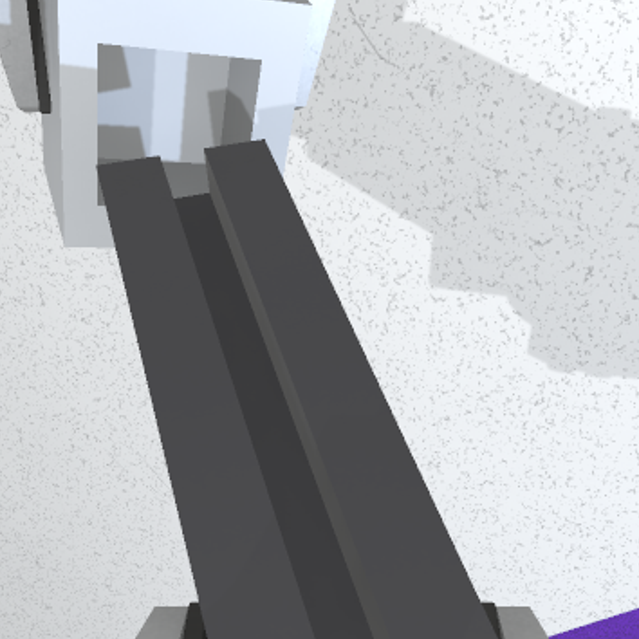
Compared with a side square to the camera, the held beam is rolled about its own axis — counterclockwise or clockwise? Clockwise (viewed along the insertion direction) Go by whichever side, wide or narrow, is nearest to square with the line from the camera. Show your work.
Across its tip, its midline runs from (114, 241) to (270, 214)
Square to the camera, that would run from (118, 251) to (268, 204)
So it's rolled about 8° clockwise
So: clockwise
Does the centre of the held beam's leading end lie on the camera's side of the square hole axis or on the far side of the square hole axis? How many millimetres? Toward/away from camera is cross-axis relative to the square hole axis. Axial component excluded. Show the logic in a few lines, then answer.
Tip at (193, 228), square hole at (176, 135)
Gap along the axis ≈ 19.0 mm
Pushed straight in, it lands at (172, 177)
Its miss has a component of 36.8 px away from the camera
Scale that way ≈ 4.93 px/mm
Offset = 36.8 / 4.93 = 7.5 mm
So: far side, 7.5 mm
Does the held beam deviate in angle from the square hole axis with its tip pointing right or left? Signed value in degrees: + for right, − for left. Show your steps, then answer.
Tip at (193, 228)
50 mm back along its center line: (253, 407)
If it were straight, that would be at (267, 400)
The difference has a component of 15.8 px left
At about 6.37 px/mm, that's 15.8 / 6.37 = 2.5 mm
Its rear end leans asin(2.5 / 50) = 3° that way, so its tip points right
So: 3
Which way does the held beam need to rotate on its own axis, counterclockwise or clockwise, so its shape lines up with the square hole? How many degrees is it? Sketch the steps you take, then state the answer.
Across its tip, its midline runs from (114, 241) to (270, 214)
Matched to the square hole, that would run from (112, 224) to (269, 231)
So it's rolled about 14° counterclockwise
So: clockwise, 14 deg
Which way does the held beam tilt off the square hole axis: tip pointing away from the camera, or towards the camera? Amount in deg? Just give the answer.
0 deg
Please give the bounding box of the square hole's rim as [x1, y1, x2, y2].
[97, 43, 262, 210]
